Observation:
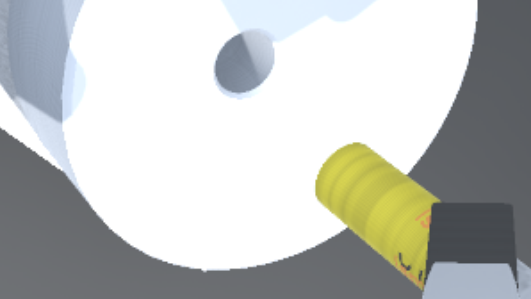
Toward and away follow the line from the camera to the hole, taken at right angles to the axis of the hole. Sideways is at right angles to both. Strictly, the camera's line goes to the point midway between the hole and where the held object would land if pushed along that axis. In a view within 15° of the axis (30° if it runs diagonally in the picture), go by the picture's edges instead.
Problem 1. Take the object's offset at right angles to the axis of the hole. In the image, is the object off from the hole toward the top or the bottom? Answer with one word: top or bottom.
bottom
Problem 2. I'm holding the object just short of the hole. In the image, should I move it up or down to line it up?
up
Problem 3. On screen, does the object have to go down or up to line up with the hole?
Up
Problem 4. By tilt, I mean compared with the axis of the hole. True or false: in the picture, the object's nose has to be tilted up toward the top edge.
True
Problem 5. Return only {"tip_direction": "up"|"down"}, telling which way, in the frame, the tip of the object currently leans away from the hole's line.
{"tip_direction": "down"}
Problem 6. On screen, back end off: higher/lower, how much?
Higher, 2°
